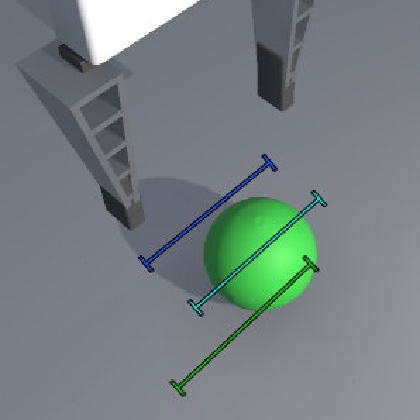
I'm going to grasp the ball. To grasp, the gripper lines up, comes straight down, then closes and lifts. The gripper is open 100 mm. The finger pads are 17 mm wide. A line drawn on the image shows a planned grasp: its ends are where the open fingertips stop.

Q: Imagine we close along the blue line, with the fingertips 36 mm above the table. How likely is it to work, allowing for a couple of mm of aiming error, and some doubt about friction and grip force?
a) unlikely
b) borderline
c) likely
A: a
